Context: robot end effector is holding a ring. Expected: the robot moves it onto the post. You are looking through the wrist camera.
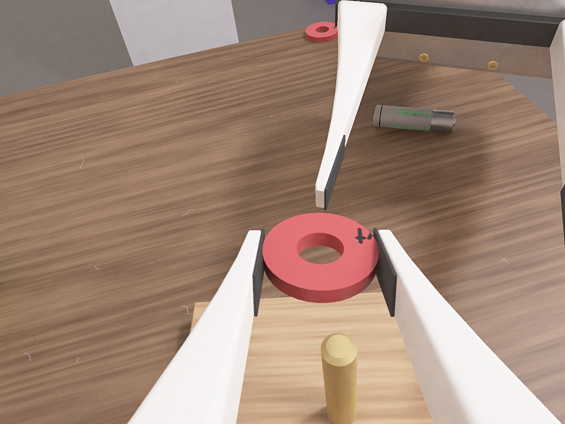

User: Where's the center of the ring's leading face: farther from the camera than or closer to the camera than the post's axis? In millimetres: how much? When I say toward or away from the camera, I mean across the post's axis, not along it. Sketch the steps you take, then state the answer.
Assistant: Bottom at (319, 261), post at (338, 346)
Gap along the axis ≈ 31.4 mm
Pushed straight on, it lands at (324, 322)
Its miss has a component of 24.0 px farther from the camera
Scale that way ≈ 3.0 px/mm
Offset = 24.0 / 3.0 = 8.0 mm
Final answer: Farther, 8.0 mm
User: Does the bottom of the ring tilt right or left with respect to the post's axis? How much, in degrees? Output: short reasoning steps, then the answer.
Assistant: Bottom at (319, 261)
10 mm back along its center line: (320, 231)
If it were straight, that would be at (317, 236)
The difference has a component of 3.2 px right
At about 4.06 px/mm, that's 3.2 / 4.06 = 0.8 mm
Its upper end leans asin(0.8 / 10) = 5° that way, so its bottom points left
Final answer: Left, 5°
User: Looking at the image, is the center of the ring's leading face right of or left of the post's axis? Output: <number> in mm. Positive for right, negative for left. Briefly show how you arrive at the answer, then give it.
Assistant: Bottom at (319, 261), post at (338, 346)
Gap along the axis ≈ 31.4 mm
Pushed straight on, it lands at (324, 322)
Its miss has a component of 12.5 px left
Scale that way ≈ 3.32 px/mm
Offset = 12.5 / 3.32 = 3.8 mm
Final answer: -3.8
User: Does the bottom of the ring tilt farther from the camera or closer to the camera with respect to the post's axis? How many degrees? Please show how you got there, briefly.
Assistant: Bottom at (319, 261)
10 mm back along its center line: (320, 231)
If it were straight, that would be at (317, 236)
The difference has a component of 5.0 px farther from the camera
At about 3.08 px/mm, that's 5.0 / 3.08 = 1.6 mm
Its upper end leans asin(1.6 / 10) = 9° that way, so its bottom points closer to the camera
Final answer: Closer, 9°
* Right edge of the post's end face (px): (351, 345)
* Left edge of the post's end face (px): (326, 346)
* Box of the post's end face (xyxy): [326, 334, 351, 358]
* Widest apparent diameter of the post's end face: 25 px
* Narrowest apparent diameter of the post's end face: 23 px
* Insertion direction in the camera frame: [0.11, 0.69, 0.72]
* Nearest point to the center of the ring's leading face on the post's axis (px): (336, 285)
